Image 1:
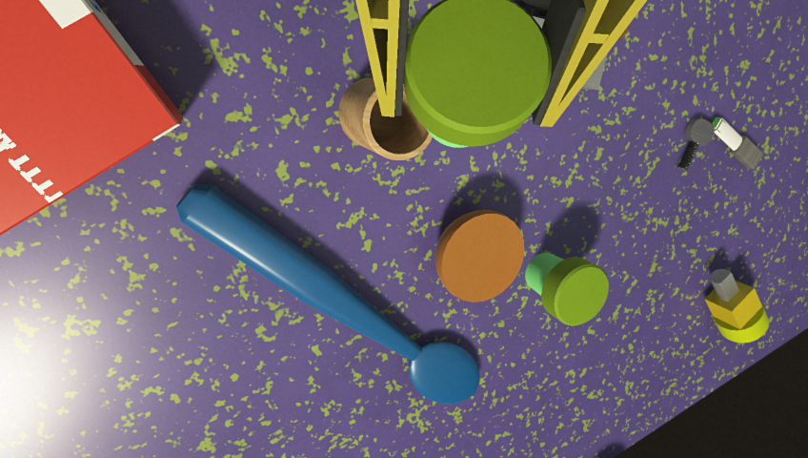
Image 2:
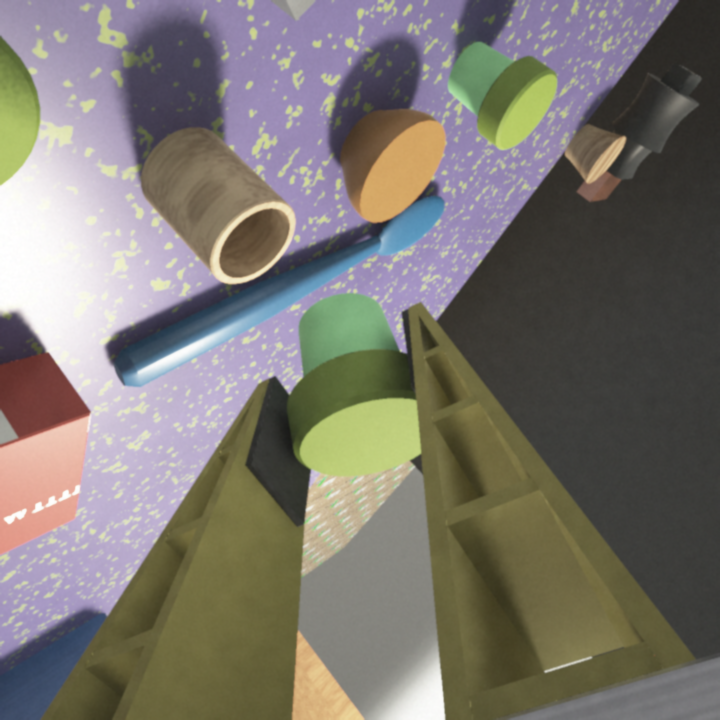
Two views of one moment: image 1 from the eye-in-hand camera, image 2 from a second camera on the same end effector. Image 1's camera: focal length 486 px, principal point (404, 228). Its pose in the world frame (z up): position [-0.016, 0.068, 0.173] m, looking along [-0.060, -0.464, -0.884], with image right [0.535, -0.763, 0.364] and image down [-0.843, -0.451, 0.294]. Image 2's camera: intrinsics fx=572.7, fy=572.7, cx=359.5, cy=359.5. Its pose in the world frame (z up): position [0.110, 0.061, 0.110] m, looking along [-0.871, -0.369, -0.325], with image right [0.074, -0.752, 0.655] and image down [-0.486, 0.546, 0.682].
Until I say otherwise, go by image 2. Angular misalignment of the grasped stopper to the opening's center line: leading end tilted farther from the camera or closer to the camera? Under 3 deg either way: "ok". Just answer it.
farther
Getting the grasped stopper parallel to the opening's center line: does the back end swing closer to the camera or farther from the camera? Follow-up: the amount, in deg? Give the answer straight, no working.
22 deg farther
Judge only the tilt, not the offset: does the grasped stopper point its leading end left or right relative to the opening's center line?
right
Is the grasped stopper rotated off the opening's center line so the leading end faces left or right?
right
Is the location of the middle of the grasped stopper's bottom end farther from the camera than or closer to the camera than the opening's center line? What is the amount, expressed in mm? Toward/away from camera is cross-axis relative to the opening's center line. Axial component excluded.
5.8 mm closer
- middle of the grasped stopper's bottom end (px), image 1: (458, 111)
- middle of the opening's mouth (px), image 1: (401, 121)
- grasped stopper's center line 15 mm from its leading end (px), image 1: (468, 87)
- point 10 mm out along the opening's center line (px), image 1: (413, 124)
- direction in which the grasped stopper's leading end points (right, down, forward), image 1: [-0.03, 0.10, 0.99]
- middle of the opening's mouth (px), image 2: (255, 244)
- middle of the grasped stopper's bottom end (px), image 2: (341, 324)
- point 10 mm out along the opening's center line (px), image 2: (281, 270)
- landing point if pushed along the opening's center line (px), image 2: (249, 229)
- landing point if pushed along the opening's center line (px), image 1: (408, 102)
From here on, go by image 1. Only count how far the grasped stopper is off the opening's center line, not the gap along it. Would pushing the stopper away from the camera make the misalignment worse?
Yes
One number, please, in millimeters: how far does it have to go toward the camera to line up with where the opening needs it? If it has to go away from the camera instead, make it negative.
+1.1 mm
